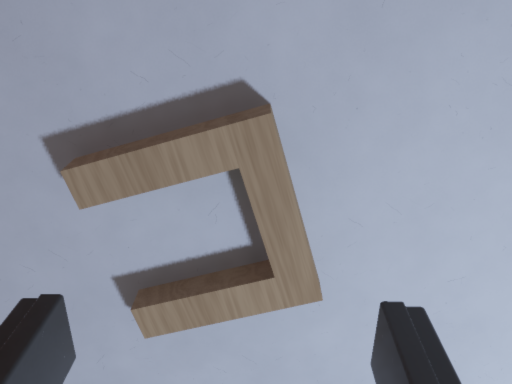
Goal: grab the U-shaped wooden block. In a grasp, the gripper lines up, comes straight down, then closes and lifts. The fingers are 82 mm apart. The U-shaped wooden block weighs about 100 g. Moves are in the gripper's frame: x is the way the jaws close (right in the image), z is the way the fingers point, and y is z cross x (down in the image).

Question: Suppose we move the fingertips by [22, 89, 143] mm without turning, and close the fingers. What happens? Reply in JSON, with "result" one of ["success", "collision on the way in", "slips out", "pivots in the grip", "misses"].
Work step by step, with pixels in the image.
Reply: Open fingertips: [216, 281] and [342, 284]
Their height above the table: 12 mm
Way in: a finger hits the U-shaped wooden block at [205, 292].
Answer: {"result": "collision on the way in"}
